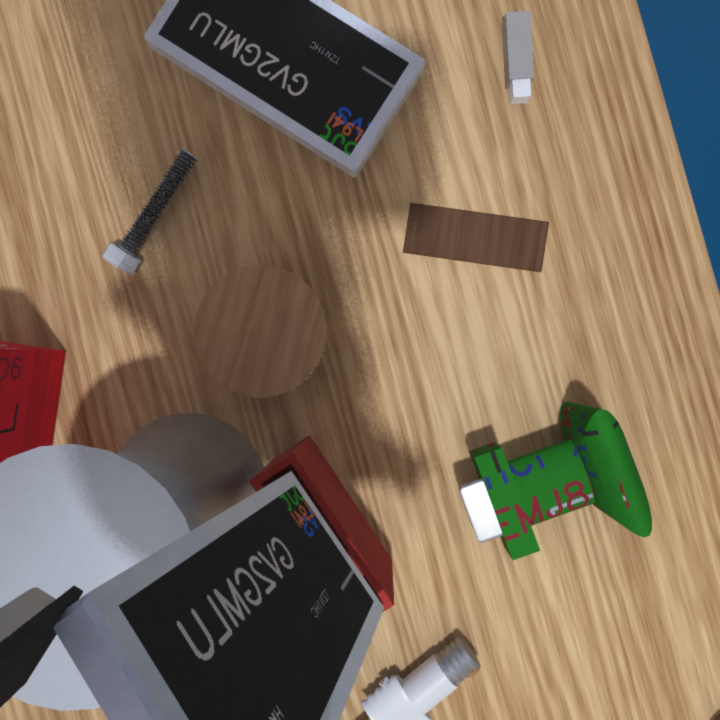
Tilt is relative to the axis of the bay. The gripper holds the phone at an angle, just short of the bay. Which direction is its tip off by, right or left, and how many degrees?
Right, 9 degrees
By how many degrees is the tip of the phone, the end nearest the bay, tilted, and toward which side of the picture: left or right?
9° to the right
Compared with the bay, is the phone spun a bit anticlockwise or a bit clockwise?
anticlockwise
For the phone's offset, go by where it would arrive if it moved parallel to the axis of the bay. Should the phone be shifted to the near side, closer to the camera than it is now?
No
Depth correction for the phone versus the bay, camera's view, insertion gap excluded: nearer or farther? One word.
farther
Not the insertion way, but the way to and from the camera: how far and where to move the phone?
2 mm farther from the camera
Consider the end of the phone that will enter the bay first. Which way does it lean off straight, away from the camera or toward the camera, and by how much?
Toward the camera, 3°
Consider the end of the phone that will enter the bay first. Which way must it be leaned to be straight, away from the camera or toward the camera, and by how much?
Away from the camera, 3°
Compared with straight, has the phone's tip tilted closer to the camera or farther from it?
Closer to the camera.
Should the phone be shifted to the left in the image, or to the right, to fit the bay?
It should be shifted to the left.
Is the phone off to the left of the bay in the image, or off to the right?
It's off to the right.
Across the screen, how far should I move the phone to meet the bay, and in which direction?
2 mm to the left
